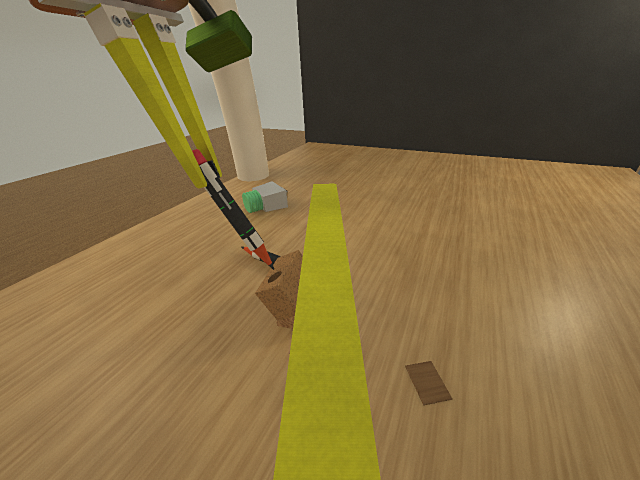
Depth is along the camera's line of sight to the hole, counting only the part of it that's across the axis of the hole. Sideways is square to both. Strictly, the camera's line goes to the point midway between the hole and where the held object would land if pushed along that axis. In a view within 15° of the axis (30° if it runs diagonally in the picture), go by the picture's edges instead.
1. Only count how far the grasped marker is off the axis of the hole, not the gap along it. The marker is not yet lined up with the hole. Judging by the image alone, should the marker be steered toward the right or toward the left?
Toward the left
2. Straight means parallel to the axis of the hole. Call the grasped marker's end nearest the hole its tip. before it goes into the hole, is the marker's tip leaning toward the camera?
yes
